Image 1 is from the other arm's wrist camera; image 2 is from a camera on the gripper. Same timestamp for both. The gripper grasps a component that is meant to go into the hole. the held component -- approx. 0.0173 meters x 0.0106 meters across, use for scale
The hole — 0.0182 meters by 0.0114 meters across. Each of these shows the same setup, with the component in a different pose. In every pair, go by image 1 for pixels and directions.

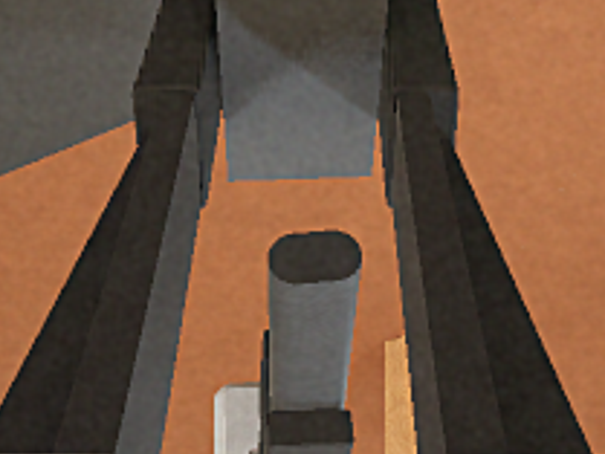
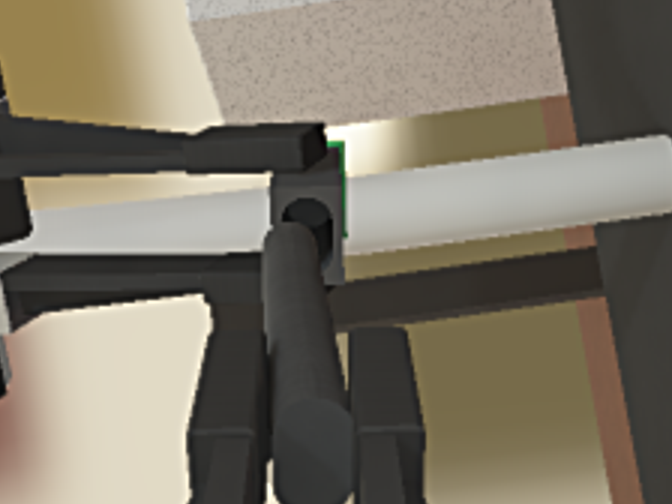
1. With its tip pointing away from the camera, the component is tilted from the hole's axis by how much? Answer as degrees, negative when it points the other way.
-4

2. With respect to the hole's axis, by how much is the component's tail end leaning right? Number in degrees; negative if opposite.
0

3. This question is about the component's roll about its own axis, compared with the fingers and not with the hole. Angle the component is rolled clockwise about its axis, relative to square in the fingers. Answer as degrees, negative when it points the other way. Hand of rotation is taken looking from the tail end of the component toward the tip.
2

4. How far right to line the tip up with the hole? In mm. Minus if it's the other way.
-3.4
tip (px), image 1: (315, 256)
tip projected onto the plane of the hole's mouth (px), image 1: (318, 154)

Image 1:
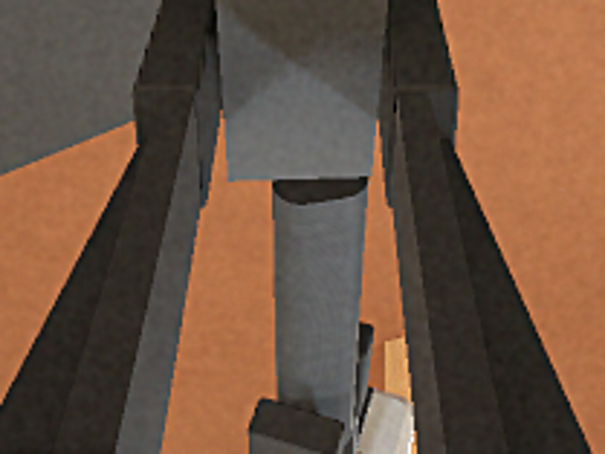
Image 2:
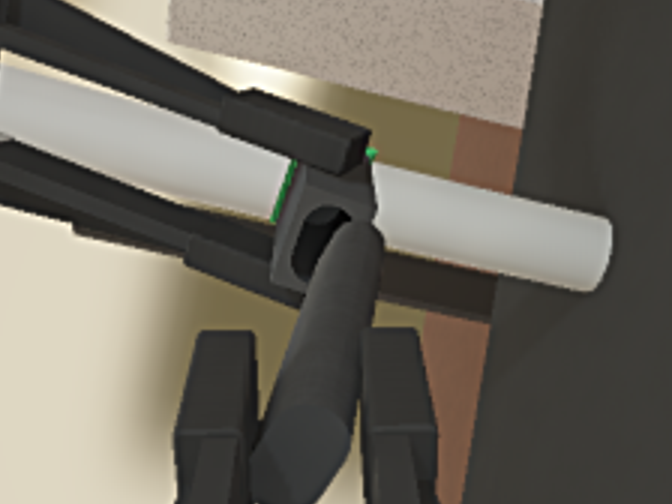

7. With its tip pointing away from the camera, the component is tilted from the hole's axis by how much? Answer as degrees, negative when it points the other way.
7

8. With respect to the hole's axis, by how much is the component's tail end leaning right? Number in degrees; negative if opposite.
0

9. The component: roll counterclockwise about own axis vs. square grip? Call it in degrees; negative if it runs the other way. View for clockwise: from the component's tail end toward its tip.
-31

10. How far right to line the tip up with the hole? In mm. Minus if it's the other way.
-4.0
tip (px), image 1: (320, 179)
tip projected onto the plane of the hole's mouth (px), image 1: (322, 121)

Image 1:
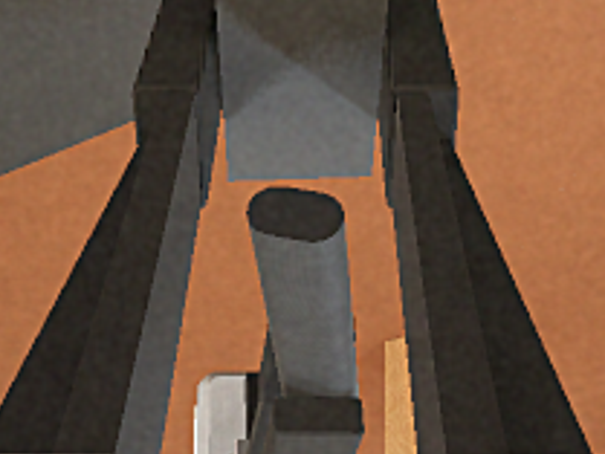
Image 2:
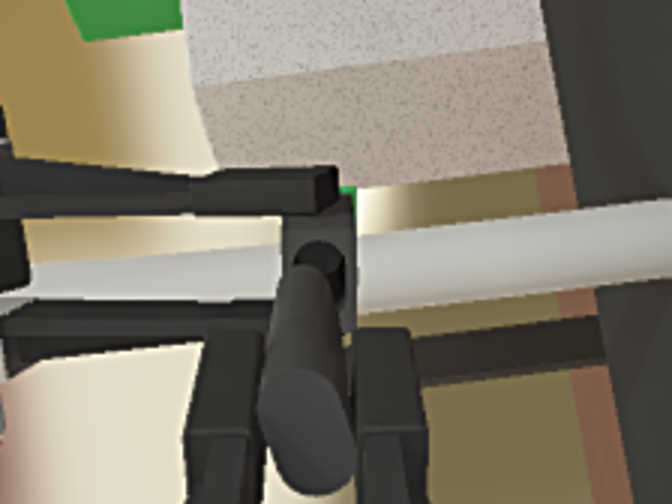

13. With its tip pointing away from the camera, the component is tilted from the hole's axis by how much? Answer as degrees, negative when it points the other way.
-1

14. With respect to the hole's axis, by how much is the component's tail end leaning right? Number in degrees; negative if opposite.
5

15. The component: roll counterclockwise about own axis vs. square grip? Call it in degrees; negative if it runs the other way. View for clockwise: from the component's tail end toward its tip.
18

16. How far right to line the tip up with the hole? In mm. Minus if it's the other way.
0.3
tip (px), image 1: (295, 213)
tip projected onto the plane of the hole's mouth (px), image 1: (295, 150)
